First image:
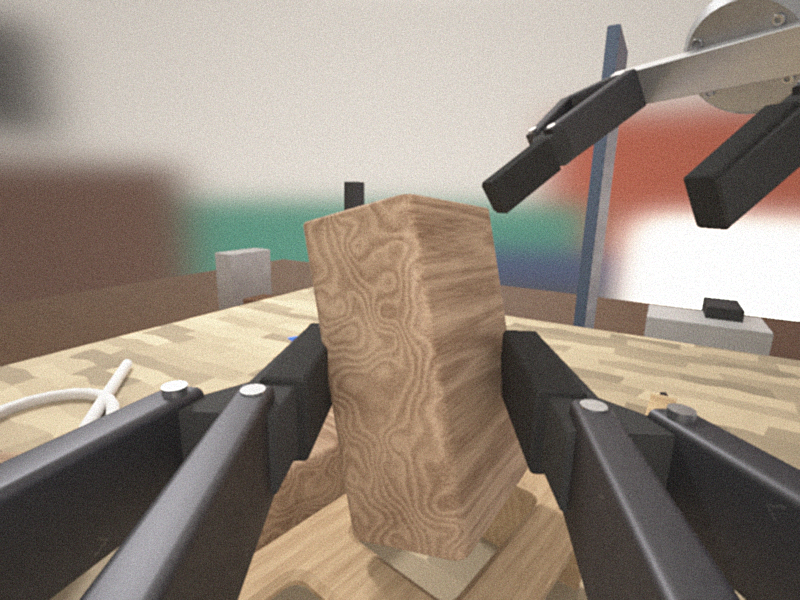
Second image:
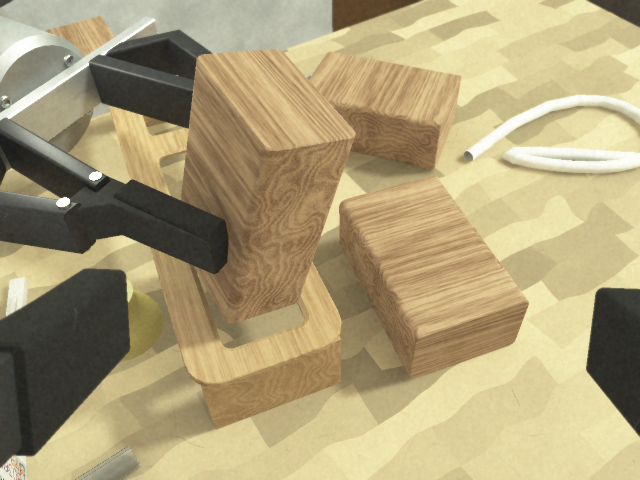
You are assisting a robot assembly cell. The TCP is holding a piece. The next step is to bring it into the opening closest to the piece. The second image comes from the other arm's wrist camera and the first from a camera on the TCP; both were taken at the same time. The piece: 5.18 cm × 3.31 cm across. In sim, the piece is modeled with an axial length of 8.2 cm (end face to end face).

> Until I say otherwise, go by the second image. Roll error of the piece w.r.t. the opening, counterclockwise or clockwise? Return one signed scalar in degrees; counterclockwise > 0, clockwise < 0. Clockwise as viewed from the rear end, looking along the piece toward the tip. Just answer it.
9
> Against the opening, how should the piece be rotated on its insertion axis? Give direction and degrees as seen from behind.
Clockwise 9°
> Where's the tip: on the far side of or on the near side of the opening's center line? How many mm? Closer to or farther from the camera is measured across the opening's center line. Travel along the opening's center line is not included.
4.4 mm to the far side
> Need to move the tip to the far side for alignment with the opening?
No
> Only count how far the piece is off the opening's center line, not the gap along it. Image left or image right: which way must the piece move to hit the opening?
Image right
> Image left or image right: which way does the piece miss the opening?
Image left
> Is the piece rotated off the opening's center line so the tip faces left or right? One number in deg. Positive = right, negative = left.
-16
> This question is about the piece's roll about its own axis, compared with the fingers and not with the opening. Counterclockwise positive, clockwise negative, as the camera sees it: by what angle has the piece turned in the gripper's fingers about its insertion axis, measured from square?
-29°
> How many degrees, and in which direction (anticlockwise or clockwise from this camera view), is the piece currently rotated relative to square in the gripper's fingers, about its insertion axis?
29°, clockwise
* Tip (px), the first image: [448, 498]
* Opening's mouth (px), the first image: [452, 511]
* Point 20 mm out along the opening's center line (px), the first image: [455, 451]
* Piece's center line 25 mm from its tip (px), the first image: [435, 413]
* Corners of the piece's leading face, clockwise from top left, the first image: [350, 538], [438, 458], [528, 466], [463, 563]
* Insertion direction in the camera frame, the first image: [-0.02, 0.97, 0.23]
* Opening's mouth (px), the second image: [245, 285]
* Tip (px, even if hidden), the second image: [236, 266]
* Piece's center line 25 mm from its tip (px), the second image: [246, 222]
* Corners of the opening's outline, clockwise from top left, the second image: [190, 253], [264, 230], [306, 320], [224, 349]
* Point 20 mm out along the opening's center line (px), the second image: [240, 253]
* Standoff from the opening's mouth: 7.7 mm
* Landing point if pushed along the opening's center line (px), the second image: [239, 278]
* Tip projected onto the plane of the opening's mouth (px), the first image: [447, 521]
